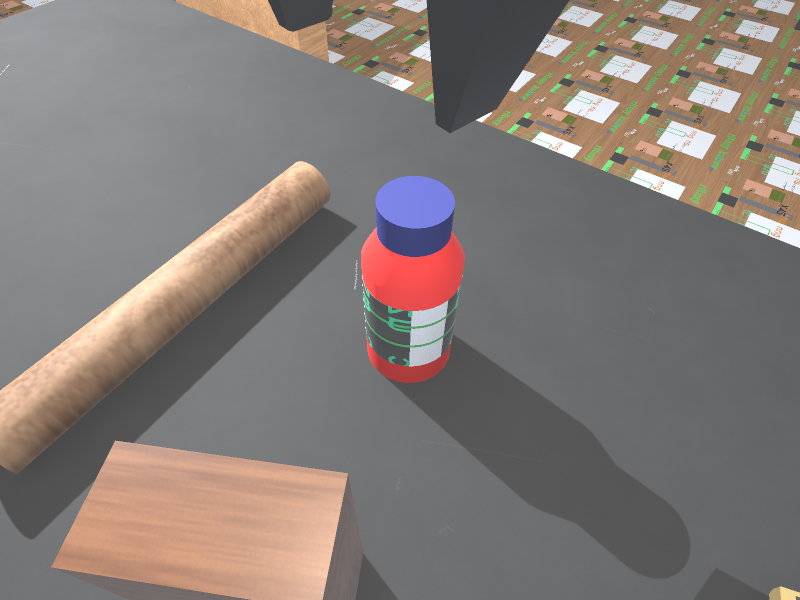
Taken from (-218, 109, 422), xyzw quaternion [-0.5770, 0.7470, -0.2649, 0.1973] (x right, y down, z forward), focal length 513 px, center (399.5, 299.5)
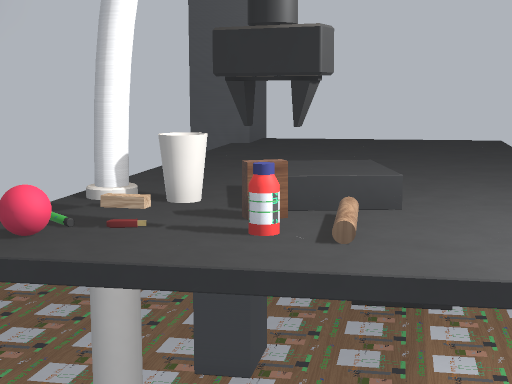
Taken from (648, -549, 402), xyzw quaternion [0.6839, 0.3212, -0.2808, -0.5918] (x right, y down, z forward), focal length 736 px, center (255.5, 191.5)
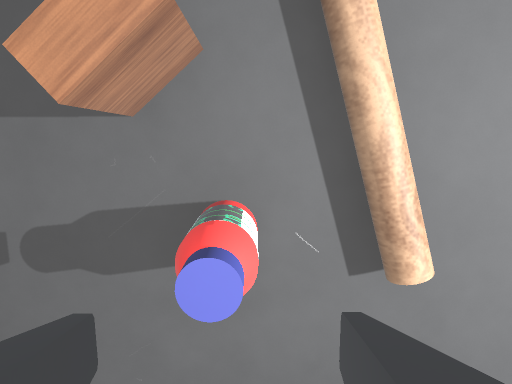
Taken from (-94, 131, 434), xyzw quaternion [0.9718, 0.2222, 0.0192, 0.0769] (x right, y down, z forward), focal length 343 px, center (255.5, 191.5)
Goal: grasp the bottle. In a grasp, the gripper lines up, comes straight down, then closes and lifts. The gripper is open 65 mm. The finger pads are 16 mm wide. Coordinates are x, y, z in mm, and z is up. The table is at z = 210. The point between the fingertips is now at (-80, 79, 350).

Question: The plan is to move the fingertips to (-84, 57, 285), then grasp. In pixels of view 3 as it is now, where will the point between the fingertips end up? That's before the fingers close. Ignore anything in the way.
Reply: (205, 292)

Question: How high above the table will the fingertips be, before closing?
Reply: 75 mm

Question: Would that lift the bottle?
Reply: Yes.
